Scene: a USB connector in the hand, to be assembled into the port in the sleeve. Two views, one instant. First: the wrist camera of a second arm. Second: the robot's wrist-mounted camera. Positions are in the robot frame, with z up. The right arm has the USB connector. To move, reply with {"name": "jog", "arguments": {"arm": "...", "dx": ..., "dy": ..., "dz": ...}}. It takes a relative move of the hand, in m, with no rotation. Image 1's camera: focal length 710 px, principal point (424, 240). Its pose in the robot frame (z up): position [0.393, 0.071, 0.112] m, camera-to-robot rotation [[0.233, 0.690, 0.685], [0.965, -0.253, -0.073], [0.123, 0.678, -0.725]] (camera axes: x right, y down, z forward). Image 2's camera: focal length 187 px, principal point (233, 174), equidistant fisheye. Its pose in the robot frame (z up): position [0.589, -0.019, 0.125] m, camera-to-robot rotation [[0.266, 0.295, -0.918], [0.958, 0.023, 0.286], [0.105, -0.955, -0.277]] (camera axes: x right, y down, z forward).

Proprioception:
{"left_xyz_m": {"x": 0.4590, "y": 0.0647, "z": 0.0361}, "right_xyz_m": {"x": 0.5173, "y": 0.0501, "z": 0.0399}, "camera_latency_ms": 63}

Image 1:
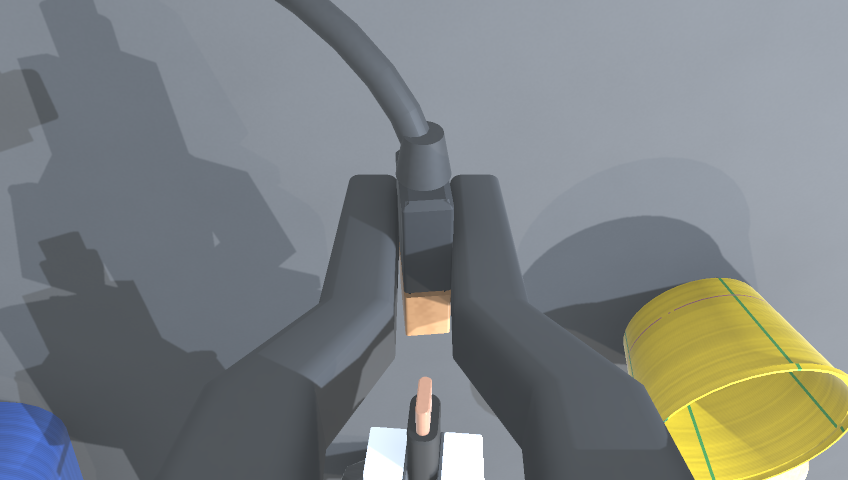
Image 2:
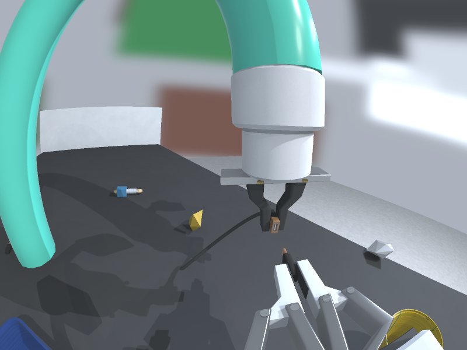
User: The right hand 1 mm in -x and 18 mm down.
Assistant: {"name": "jog", "arguments": {"arm": "right", "dx": -0.0010, "dy": 0.0000, "dz": -0.0180}}
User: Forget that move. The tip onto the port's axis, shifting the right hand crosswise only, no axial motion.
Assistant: {"name": "jog", "arguments": {"arm": "right", "dx": 0.0000, "dy": -0.0004, "dz": 0.0035}}
